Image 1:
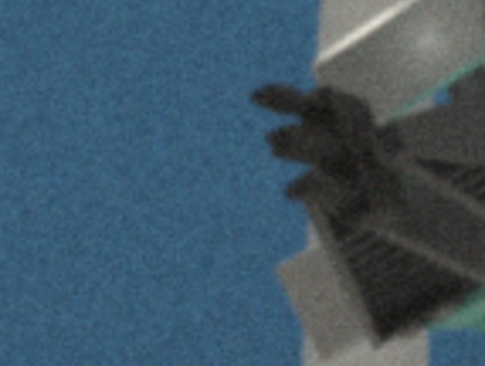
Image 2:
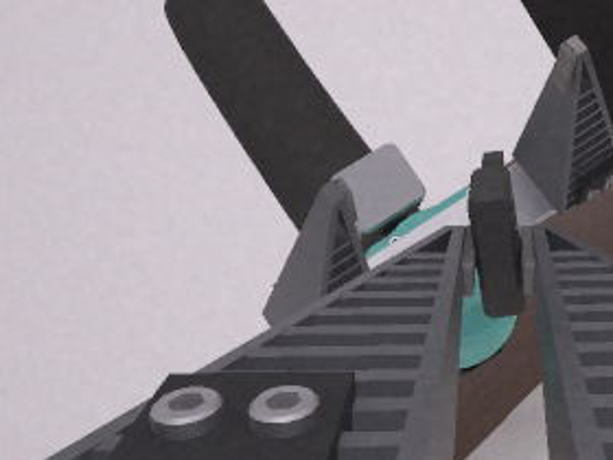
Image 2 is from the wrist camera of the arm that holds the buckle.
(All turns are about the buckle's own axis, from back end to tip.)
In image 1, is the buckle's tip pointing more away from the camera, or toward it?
Toward
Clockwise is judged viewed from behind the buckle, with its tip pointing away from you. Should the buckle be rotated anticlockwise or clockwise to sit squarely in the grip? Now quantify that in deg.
7° clockwise
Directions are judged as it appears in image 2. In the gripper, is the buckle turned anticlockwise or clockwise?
Anticlockwise
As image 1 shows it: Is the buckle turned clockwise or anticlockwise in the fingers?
Clockwise
